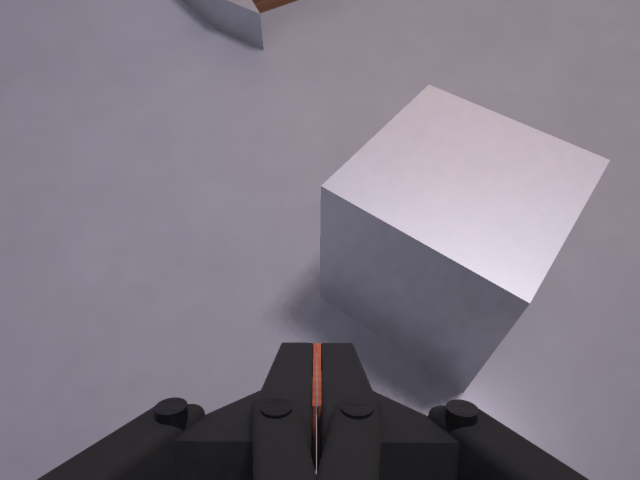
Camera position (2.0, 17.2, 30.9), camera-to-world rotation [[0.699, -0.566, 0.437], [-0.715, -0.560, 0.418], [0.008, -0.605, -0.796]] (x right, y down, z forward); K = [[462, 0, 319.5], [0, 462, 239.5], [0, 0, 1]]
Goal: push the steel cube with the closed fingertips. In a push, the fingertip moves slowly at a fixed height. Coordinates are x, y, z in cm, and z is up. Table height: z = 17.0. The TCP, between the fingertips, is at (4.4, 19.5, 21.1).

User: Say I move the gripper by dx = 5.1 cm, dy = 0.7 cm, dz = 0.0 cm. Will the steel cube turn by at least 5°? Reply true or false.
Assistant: false
